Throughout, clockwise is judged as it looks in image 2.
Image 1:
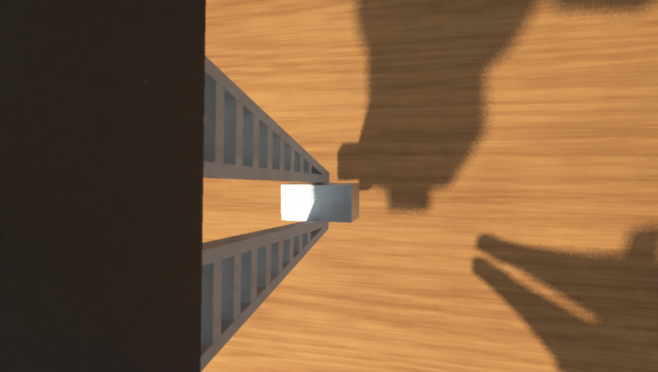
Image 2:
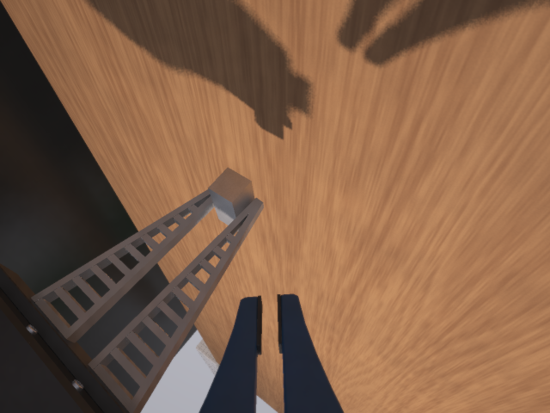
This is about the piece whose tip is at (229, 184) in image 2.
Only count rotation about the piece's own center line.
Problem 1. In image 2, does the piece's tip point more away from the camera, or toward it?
Toward
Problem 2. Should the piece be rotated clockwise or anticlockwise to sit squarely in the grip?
Clockwise
